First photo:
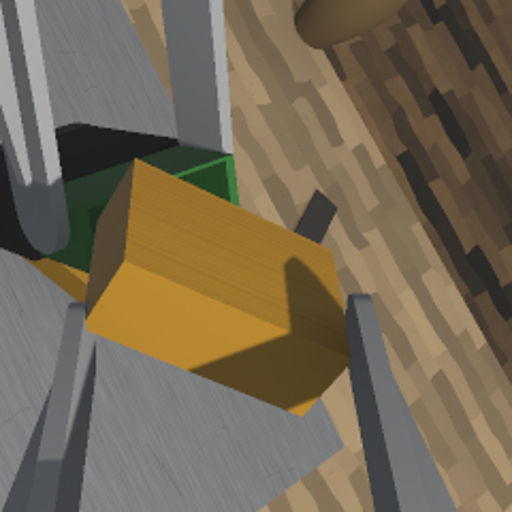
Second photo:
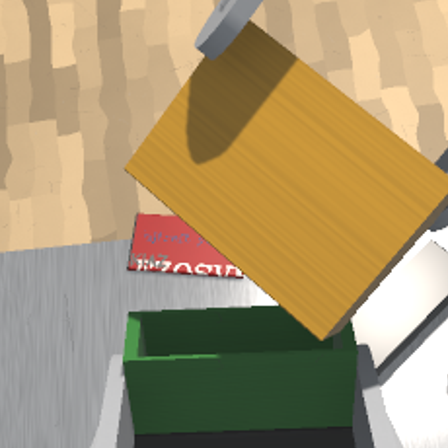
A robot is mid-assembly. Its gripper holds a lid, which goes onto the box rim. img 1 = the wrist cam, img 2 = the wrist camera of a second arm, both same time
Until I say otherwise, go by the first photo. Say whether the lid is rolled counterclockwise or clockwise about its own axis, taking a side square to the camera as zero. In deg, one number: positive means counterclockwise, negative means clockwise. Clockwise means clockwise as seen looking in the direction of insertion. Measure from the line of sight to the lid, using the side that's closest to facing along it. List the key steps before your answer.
Across its leading end, its midline runs from (115, 189) to (309, 277)
Square to the camera, that would run from (104, 238) to (327, 231)
So it's rolled about 31° clockwise
Answer: -31
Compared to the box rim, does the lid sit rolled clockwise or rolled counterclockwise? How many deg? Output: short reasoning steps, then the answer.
Across its leading end, its midline runs from (115, 189) to (309, 277)
Matched to the box rim, that would run from (104, 237) to (327, 232)
So it's rolled about 31° clockwise
Answer: Clockwise, 31°
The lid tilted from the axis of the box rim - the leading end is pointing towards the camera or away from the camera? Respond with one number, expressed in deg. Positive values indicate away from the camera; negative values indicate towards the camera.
31
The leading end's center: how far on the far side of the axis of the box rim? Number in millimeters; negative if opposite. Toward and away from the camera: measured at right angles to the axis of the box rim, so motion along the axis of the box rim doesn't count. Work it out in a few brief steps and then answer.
The first photo: leading end at (215, 234), box rim at (164, 211)
The second photo: leading end at (233, 252), box rim at (238, 330)
Let g be the gap along the axis, d the offset away from the first photo's camera, and s the offset downward in the first photo
s ≈ 2.3 mm
In the first photo it looks 12.1 mm out along the axis: 0.63 g + 0.78 d - 0.01 s = 12.1
In the second photo it looks -0.3 mm across the axis (right is positive): -0.88 d + 0.48 s = -0.3
Solving: g = 17.3 mm, d = 1.6 mm
Answer: 1.6
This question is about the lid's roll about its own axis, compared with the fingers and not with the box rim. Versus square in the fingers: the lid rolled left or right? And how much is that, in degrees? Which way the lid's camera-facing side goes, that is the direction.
Right, 31°
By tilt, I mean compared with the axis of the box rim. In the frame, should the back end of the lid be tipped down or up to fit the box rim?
up
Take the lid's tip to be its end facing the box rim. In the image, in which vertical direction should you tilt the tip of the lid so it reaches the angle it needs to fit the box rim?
Down
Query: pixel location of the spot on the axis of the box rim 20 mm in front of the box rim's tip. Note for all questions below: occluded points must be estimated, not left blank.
(221, 225)
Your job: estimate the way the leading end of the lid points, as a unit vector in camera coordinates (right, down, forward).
[0.01, -0.60, 0.80]
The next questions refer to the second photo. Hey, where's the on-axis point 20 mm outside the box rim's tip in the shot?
(235, 249)
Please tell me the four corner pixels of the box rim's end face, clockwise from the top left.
(128, 311), (347, 302), (358, 351), (122, 361)
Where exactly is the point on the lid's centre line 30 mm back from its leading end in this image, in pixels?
(335, 123)
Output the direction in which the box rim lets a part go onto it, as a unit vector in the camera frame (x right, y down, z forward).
[0.06, 0.77, 0.63]
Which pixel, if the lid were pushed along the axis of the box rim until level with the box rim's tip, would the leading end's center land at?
(236, 321)
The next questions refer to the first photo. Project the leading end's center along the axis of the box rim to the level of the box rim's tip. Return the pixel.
(167, 221)
